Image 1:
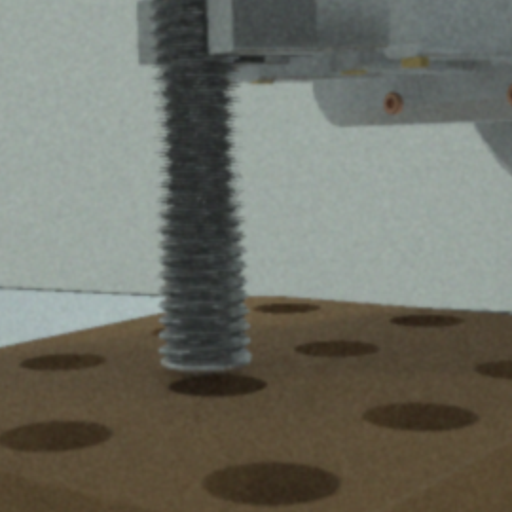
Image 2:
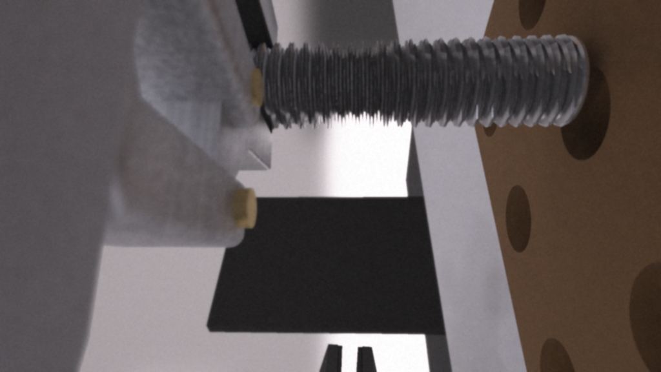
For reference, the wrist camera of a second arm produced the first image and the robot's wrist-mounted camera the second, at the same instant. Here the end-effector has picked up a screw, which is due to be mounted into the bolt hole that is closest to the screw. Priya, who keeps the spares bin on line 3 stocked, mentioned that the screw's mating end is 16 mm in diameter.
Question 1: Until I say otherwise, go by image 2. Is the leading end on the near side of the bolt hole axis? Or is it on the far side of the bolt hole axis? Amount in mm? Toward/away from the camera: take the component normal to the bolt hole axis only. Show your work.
Image 2: leading end at (568, 81), bolt hole at (582, 113)
Image 1: leading end at (205, 365), bolt hole at (217, 385)
Let g be the gap along the axis, d the offset away from image 2's camera, and s the offset downward in image 2
s ≈ -5.5 mm
In image 2 it looks 2.6 mm out along the axis: 0.89 g + 0.45 d + 0.02 s = 2.6
In image 1 it looks -2.0 mm across the axis (right is positive): -0.99 d + 0.11 s = -2.0
Solving: g = 2.3 mm, d = 1.4 mm
=> 1.4 mm to the far side

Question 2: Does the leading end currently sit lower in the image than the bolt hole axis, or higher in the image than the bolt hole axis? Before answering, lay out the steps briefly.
Leading end at (568, 81), bolt hole at (582, 113)
Gap along the axis ≈ 2.3 mm
Pushed straight in, it lands at (581, 81)
Its miss has a component of 32.2 px toward the top of the picture
Scale that way ≈ 5.82 px/mm
Offset = 32.2 / 5.82 = 5.5 mm
=> Higher

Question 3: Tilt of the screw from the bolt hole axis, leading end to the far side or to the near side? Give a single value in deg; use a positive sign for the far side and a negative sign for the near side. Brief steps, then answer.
Leading end at (568, 81)
50 mm back along its center line: (287, 86)
If it were straight, that would be at (287, 86)
The difference has a component of 0.0 px to the far side
At about 0.84 px/mm, that's 0.0 / 0.84 = 0.0 mm
Its rear end leans asin(0.0 / 50) = 0° that way
=> 0
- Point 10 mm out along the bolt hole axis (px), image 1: (215, 325)
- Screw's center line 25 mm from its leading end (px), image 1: (200, 220)
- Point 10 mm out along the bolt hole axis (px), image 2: (524, 114)
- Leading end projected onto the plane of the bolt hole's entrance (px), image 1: (206, 378)

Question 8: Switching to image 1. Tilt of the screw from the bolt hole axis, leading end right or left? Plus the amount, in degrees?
0°
